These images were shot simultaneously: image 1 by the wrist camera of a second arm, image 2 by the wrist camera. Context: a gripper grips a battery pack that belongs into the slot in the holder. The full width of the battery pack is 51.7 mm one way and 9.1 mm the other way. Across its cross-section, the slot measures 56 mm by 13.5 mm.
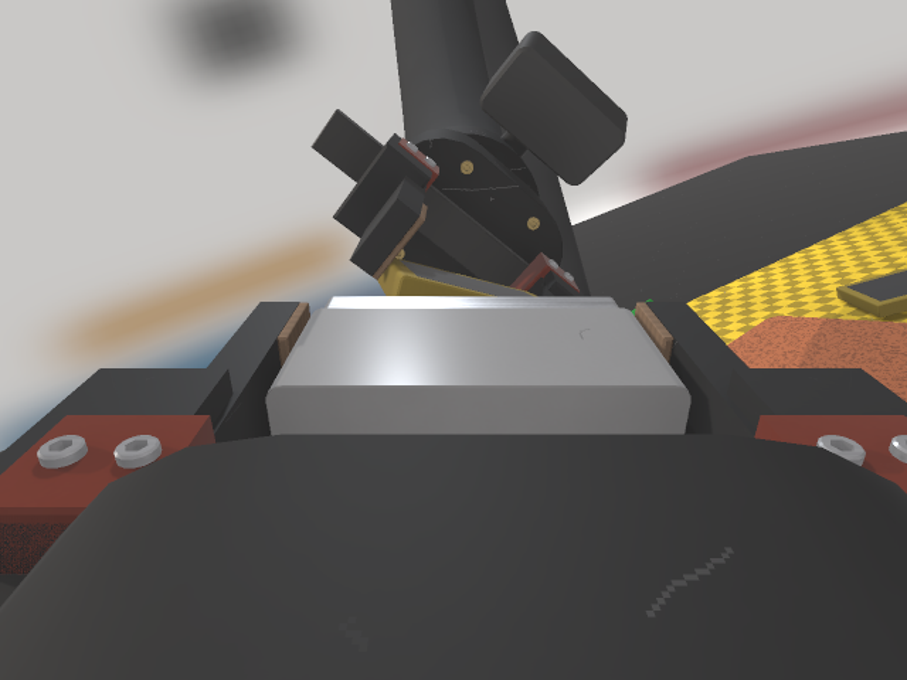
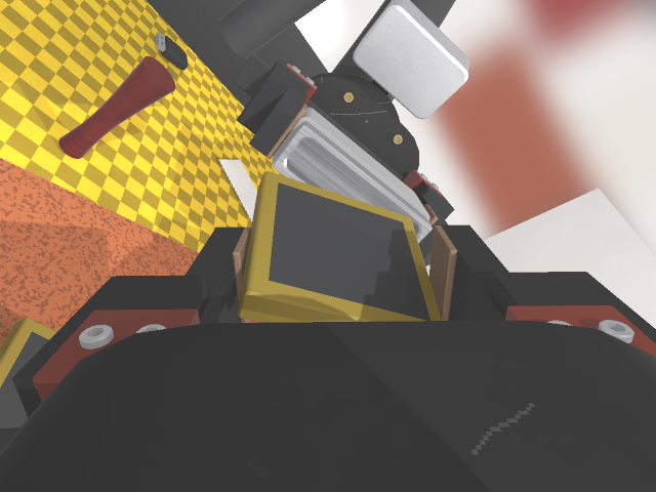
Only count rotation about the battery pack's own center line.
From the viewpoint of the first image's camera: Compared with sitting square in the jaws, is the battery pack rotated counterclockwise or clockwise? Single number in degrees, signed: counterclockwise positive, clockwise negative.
23
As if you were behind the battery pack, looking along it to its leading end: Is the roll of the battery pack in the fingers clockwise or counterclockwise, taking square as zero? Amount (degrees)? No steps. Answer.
Clockwise, 23 degrees
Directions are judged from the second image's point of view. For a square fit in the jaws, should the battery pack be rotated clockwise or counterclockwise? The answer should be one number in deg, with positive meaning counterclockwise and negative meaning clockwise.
23
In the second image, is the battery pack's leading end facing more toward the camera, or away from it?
Away
